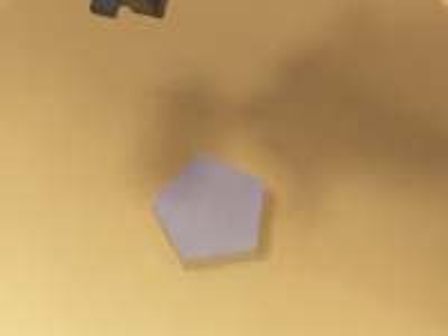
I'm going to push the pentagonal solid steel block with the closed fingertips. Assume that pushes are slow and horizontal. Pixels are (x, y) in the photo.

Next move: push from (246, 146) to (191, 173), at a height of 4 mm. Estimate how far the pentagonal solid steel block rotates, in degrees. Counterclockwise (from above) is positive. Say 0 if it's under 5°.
29
